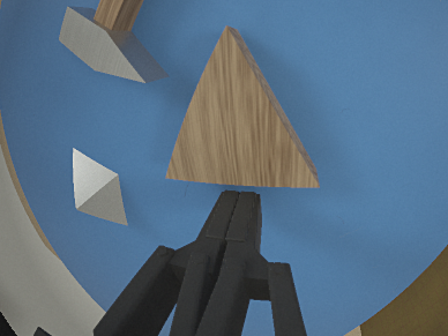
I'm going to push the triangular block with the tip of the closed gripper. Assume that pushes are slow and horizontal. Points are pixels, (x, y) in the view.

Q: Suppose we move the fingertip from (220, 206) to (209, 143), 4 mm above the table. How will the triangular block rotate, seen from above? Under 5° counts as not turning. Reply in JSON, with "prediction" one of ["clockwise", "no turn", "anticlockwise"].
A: {"prediction": "clockwise"}

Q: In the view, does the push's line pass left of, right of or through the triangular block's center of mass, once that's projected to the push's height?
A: Left of it

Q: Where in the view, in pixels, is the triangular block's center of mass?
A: (235, 132)

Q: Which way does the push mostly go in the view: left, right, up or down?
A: up
